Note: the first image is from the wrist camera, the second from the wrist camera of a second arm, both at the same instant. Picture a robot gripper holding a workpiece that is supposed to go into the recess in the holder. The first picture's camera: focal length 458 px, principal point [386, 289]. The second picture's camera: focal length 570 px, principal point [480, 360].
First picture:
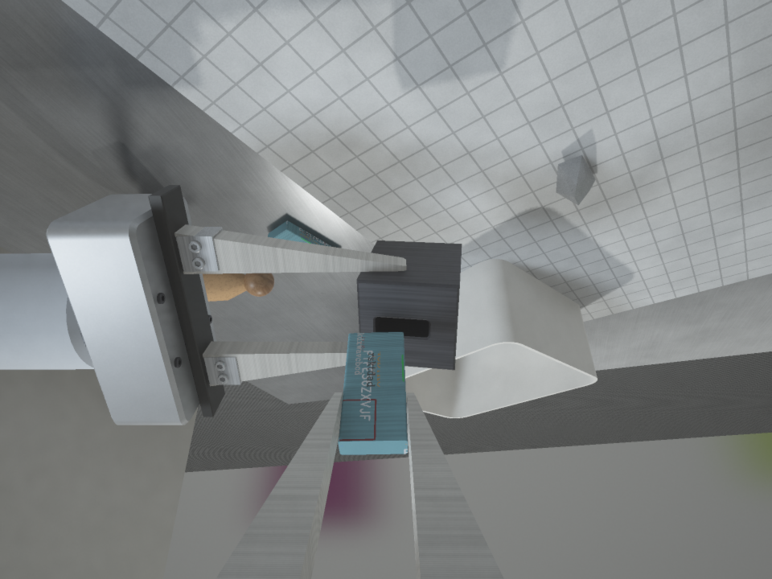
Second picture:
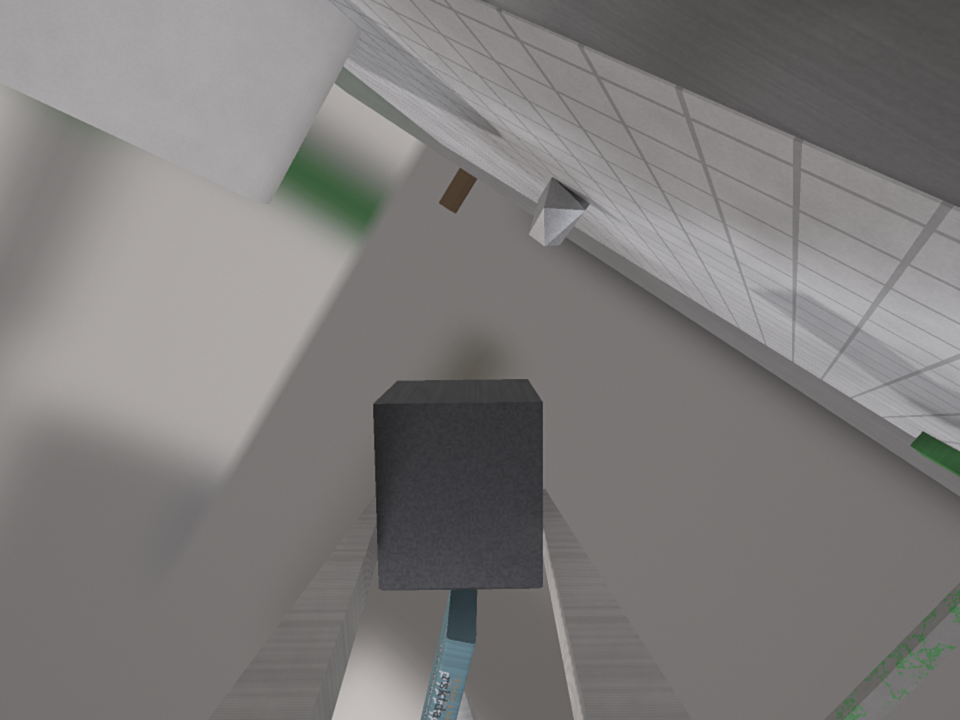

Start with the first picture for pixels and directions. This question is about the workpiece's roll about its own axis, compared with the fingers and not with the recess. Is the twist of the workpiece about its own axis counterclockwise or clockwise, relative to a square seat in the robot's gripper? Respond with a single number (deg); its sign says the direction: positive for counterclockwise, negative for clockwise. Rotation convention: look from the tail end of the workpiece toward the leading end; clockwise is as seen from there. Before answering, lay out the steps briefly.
Across its leading end, its midline runs from [349, 340] to [403, 338]
Square in the fingers, that would run from [349, 339] to [403, 339]
So it's rolled about 2° counterclockwise
Final answer: 2
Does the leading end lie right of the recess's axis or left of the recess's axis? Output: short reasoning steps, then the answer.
Leading end at [376, 339], recess at [401, 328]
Gap along the axis ≈ 11.9 mm
Pushed straight in, it lands at [381, 325]
Its miss has a component of 20.4 px left
Scale that way ≈ 2.19 px/mm
Offset = 20.4 / 2.19 = 9.3 mm
Final answer: Left
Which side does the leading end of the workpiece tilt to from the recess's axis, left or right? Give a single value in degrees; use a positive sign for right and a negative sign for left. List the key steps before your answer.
Leading end at [376, 339]
50 mm back along its center line: [373, 440]
If it were straight, that would be at [349, 417]
The difference has a component of 29.5 px right
At about 2.9 px/mm, that's 29.5 / 2.9 = 10.2 mm
Its tail end leans asin(10.2 / 50) = 12° that way, so its leading end points left
Final answer: -12
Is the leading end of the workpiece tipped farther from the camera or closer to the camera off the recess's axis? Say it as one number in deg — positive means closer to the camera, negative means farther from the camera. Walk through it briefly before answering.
If it were straight, the workpiece would be seen about 34° from end-on
It's seen about 45° from end-on
Its tail end leans 45 - 34 = 11° farther from the camera, so its leading end points closer to the camera
Final answer: 11
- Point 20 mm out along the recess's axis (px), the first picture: [395, 352]
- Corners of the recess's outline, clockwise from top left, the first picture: [374, 317], [429, 321], [428, 338], [375, 334]
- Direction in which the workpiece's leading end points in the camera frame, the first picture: [0.00, -0.63, 0.78]
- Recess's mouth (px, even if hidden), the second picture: [461, 558]
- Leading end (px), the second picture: [462, 611]
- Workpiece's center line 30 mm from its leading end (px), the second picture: [443, 694]
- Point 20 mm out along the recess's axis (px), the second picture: [462, 620]
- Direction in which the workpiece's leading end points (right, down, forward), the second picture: [0.21, -0.95, -0.25]
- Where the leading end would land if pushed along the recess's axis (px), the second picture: [462, 573]
